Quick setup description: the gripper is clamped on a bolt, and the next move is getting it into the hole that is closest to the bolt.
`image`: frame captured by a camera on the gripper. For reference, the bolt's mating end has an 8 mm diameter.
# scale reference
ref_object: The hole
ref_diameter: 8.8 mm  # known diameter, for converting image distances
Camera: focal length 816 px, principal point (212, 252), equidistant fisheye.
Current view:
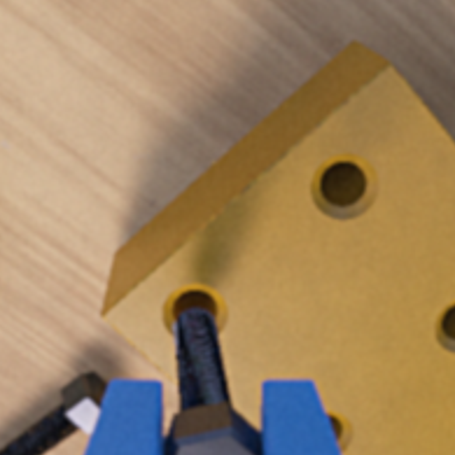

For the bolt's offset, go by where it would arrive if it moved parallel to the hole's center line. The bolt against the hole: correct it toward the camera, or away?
away
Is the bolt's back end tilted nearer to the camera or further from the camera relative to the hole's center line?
nearer
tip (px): (195, 328)
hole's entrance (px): (195, 314)
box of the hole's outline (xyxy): [171, 293, 218, 335]
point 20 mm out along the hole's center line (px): (196, 367)
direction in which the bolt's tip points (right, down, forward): [-0.07, -0.31, 0.95]
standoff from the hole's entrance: 8 mm
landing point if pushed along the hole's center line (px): (195, 308)
